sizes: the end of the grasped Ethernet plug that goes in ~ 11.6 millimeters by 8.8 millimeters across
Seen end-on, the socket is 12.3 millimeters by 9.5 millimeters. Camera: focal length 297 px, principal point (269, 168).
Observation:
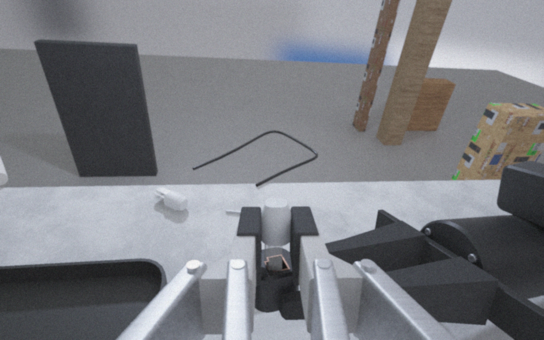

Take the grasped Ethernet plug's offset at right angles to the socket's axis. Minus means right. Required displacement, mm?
-1.1 mm

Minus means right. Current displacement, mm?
1.1 mm

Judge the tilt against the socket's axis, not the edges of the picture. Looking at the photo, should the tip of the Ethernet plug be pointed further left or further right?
It should be pointed further right.

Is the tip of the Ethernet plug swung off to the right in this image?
No.

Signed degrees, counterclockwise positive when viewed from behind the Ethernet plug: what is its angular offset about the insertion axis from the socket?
-20

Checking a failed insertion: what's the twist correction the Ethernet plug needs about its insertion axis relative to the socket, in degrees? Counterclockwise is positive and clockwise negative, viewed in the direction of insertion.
20°
